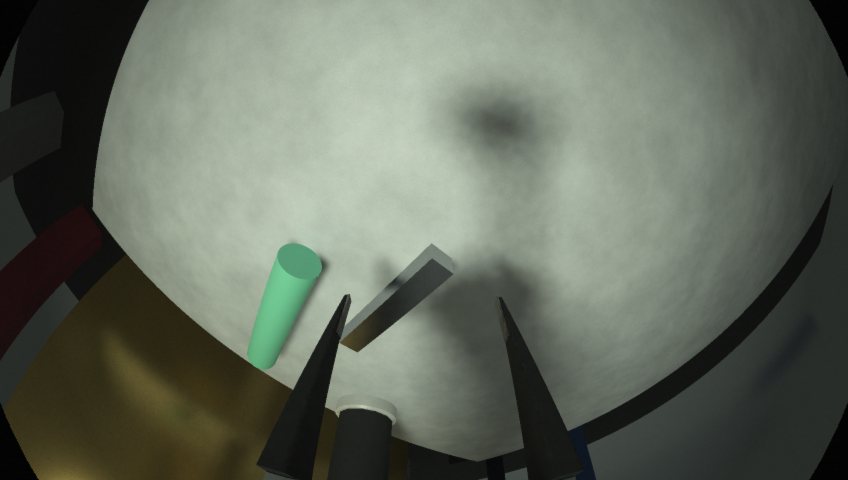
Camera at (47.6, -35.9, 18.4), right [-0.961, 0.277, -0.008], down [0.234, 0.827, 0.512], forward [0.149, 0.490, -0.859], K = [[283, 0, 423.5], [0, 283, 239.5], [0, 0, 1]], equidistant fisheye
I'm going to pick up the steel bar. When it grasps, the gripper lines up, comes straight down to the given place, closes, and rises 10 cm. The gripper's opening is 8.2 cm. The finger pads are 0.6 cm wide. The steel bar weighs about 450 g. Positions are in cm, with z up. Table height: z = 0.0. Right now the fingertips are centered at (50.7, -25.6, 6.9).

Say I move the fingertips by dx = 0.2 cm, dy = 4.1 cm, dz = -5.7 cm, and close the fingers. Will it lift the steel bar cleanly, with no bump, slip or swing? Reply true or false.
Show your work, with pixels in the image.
Open fingertips: (384, 287) and (485, 288)
Their height above the table: 1.2 cm
Way in: clear.
The fingers overlap it by 0.9 cm from their tips.
Width at the pads: 3.8 cm
Once gripped, the pads press on it about 25° from head-on.
Weight: about 450 g
Center of mass: (389, 305), 2.9 cm horizontally from the middle of where it's gripped
That's more twist than the pads can resist.
Answer: false
